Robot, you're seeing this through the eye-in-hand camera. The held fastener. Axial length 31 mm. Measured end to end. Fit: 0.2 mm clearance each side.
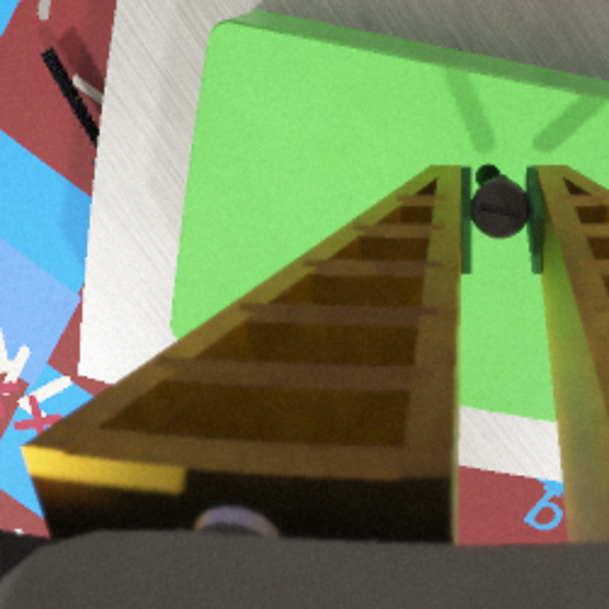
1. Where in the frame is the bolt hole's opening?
(488, 176)
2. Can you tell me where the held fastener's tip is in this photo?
(500, 186)
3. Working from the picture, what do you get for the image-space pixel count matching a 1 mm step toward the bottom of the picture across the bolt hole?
5.8
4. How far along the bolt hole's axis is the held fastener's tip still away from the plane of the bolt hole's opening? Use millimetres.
Can't tell exactly from nearly end-on: probably 0 to 17 mm. A look from the side would help.
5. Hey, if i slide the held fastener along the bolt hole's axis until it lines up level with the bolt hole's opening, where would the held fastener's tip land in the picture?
(499, 177)
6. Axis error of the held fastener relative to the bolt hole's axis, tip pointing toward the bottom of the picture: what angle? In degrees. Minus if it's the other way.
9.4
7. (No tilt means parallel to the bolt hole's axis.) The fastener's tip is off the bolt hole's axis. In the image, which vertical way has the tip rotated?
Down
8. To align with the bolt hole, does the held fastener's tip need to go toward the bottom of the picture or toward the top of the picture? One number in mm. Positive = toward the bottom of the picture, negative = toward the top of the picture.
-0.1
